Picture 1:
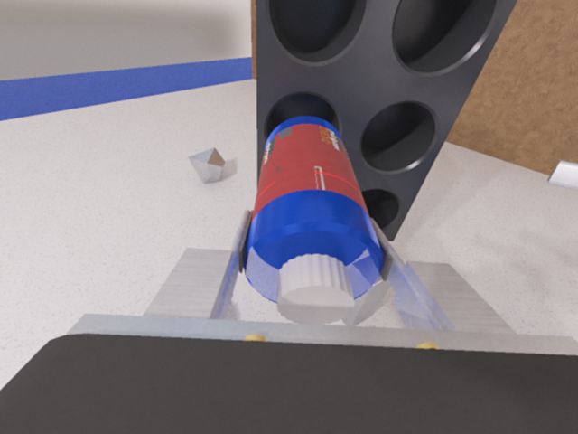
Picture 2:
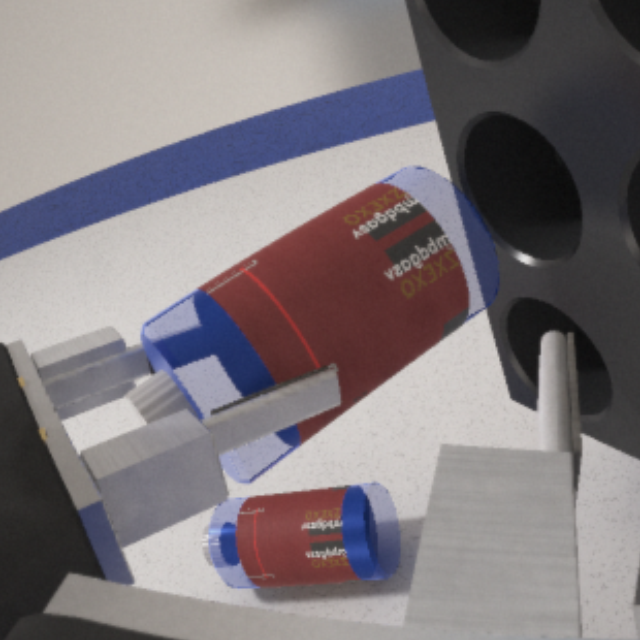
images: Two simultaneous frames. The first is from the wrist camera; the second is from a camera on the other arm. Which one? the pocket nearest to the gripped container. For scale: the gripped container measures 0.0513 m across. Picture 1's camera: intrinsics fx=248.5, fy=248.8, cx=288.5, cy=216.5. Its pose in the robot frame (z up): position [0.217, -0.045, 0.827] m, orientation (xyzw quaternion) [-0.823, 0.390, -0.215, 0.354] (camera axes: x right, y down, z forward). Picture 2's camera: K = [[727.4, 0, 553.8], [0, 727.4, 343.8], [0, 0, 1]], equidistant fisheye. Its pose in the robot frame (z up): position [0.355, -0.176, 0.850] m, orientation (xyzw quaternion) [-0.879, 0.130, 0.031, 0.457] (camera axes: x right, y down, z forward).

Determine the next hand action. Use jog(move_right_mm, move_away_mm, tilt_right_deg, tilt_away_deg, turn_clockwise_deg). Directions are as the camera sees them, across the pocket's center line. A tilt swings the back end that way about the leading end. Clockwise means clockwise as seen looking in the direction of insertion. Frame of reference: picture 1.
jog(0.1, -0.6, 0, 0, 0)
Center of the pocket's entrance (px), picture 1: (302, 133)
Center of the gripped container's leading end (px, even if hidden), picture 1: (304, 154)
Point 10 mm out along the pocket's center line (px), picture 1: (303, 139)
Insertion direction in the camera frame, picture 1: [0.01, -0.66, 0.75]
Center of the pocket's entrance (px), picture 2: (515, 192)
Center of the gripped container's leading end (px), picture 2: (445, 237)
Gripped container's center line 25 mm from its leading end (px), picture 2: (384, 276)
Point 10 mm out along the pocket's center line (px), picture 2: (495, 204)
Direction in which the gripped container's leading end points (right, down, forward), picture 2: [0.65, -0.53, 0.54]
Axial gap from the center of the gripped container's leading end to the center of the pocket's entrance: 32.6 mm
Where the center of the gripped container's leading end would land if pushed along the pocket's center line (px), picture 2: (516, 193)
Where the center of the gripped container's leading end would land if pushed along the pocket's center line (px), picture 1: (302, 134)

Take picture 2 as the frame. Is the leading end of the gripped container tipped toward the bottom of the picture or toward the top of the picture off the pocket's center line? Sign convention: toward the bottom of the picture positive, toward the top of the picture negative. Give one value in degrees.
0

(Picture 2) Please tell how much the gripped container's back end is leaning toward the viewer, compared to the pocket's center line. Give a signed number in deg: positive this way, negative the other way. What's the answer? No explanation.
0
